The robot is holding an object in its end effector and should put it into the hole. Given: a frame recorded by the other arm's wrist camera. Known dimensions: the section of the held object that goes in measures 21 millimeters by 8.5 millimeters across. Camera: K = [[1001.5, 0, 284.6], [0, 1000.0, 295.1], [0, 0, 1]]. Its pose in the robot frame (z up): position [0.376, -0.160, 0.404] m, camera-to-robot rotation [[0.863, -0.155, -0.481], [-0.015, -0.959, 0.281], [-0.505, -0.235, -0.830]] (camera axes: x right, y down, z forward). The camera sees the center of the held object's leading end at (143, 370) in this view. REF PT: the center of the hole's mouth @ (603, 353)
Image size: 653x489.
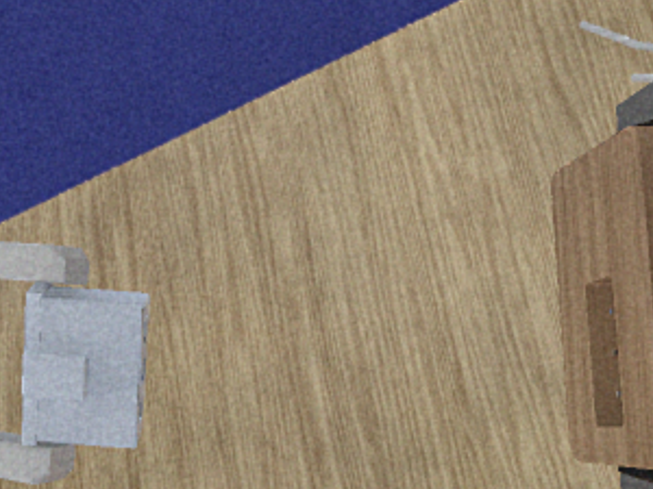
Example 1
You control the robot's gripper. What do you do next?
Swing the object's tail end 6.2° toward the bottom of the picture and 4.5° nearer to the camera, pivoting on its leading end. Turn it 20.6° anticlockwise, as seen from its tail end. Shift the object 0.006 m nearer to the camera. Then guide it straight in.
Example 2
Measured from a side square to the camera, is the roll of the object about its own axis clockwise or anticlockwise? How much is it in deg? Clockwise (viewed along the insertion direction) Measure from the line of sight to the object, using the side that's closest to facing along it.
18.2° clockwise
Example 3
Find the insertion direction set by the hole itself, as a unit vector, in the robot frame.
[0.79, 0.05, -0.61]
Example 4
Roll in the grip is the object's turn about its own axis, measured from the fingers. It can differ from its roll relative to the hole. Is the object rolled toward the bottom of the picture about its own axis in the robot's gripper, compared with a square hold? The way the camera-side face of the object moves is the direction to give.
yes
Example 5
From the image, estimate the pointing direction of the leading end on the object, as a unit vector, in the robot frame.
[0.82, -0.08, -0.56]
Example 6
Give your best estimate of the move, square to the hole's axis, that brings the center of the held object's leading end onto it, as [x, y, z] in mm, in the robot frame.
[3.6, -1.0, 4.6]
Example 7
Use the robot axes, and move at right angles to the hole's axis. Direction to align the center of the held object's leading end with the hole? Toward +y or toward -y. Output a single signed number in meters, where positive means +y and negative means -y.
-0.001
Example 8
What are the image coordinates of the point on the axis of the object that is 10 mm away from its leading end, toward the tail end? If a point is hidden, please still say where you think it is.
(72, 365)
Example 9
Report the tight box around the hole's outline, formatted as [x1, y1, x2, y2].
[584, 275, 624, 427]
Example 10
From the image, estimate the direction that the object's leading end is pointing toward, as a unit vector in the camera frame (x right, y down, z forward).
[1.00, 0.08, 0.05]
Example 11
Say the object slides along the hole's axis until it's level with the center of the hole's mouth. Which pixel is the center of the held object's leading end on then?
(586, 354)
